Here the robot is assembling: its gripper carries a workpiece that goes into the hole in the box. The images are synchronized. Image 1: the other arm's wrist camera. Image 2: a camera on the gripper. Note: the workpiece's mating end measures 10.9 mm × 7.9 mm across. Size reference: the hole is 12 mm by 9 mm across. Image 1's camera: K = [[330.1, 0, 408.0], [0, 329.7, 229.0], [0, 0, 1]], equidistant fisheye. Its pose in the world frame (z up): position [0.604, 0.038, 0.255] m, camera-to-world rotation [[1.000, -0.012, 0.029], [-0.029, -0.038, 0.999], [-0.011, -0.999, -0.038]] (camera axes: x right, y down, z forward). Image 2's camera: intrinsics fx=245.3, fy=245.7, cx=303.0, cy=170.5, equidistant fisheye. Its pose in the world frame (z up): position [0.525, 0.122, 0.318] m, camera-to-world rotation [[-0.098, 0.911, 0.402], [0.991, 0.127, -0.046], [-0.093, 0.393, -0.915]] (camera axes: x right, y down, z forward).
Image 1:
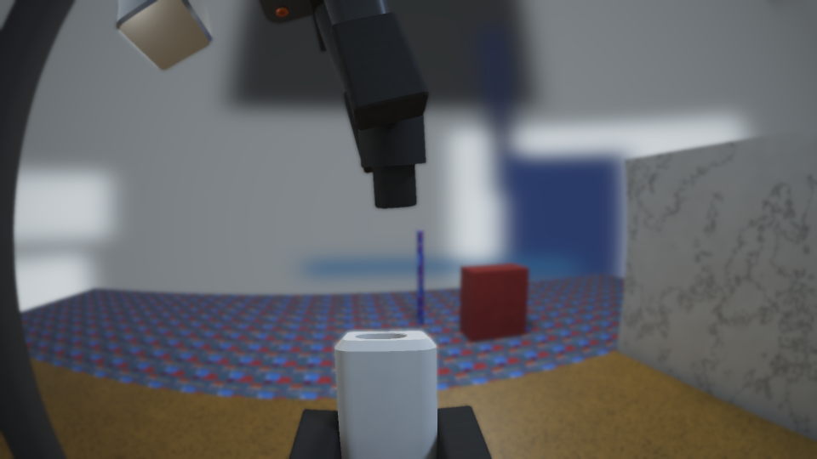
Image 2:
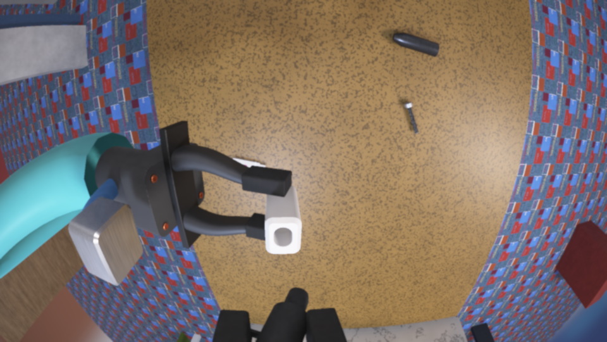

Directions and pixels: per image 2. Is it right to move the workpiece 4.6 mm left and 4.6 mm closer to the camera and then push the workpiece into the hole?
Not yet. Tilt the workpiece's back end 21° right and 6° farther from the camera, pivoting on its tip. Turn it 3° clockwise, as seen from its back end. Then make that move, and push it straight in.

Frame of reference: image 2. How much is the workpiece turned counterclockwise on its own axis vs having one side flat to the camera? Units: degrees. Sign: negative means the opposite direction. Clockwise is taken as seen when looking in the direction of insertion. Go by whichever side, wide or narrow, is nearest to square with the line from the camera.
14
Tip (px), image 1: x=396, y=205
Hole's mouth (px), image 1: x=380, y=335
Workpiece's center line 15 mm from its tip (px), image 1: x=392, y=147
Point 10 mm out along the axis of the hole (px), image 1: x=379, y=293
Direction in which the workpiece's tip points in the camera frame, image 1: [0.05, 0.97, 0.22]
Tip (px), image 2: x=299, y=296
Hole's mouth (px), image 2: x=283, y=237
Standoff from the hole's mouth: 31.9 mm
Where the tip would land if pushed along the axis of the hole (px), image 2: x=293, y=244
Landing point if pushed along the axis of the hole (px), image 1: x=398, y=332

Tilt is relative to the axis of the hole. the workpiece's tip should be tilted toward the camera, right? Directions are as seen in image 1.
yes

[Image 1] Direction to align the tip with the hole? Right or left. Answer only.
Left

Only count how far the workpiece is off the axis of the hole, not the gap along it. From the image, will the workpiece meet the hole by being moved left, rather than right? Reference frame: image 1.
Yes
